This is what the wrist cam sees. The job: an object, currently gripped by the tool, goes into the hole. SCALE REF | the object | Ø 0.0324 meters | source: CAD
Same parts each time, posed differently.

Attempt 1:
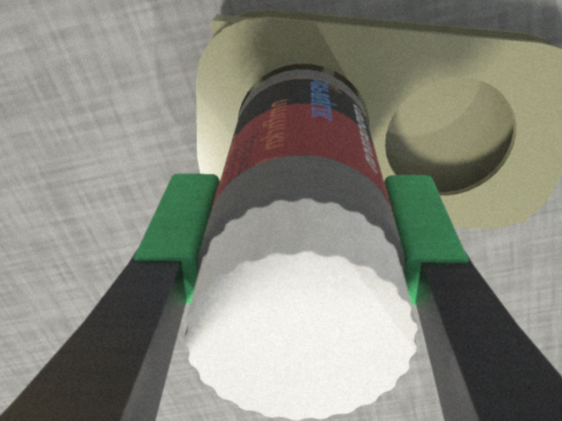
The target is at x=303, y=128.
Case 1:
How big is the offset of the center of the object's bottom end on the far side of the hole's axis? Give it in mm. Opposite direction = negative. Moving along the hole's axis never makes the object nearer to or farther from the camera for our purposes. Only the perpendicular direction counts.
0.3
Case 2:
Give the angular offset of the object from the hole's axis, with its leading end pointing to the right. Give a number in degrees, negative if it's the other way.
0
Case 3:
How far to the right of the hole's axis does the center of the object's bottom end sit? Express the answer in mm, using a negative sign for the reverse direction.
-0.2

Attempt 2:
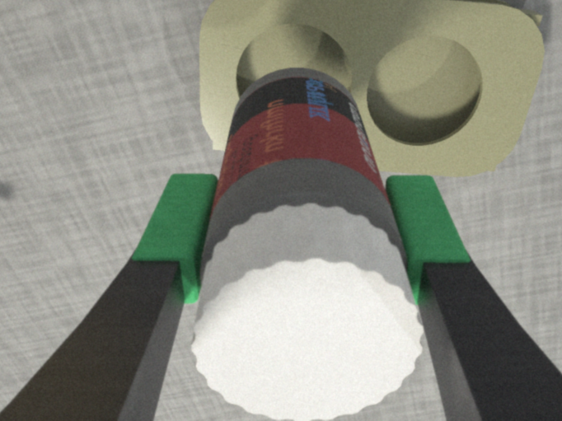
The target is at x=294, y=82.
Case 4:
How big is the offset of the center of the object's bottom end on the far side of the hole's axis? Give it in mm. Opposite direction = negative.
4.0
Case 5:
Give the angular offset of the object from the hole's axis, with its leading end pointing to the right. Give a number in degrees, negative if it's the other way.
-2
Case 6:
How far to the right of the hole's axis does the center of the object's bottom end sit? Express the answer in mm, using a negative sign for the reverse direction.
1.2

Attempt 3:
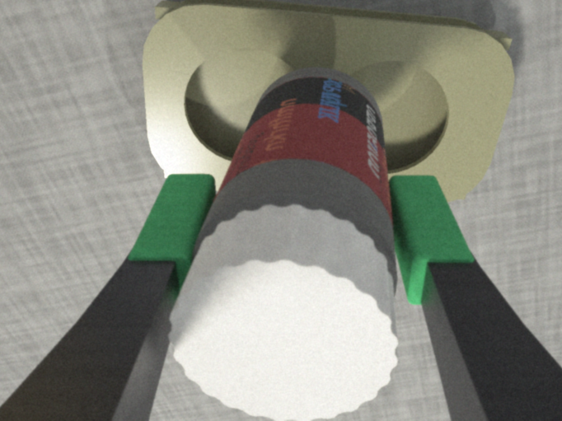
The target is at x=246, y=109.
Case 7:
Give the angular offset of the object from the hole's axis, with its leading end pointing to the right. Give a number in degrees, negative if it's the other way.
5
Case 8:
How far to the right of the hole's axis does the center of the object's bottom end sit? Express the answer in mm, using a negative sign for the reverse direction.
18.7

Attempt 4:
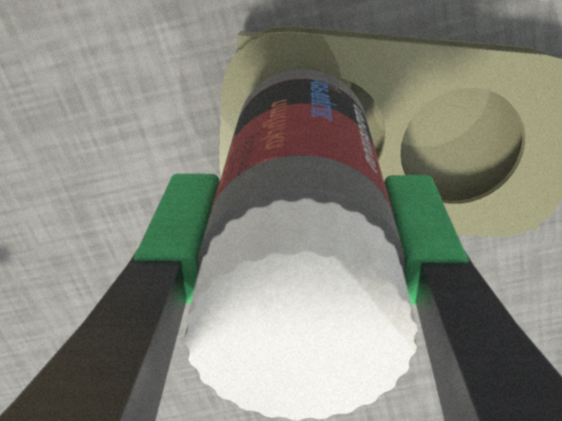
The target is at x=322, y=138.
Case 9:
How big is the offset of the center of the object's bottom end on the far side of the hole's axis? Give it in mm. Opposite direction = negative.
-4.4
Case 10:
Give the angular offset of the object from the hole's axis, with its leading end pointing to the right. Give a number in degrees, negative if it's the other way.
1
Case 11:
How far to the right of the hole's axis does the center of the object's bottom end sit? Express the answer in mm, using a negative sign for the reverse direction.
-4.9
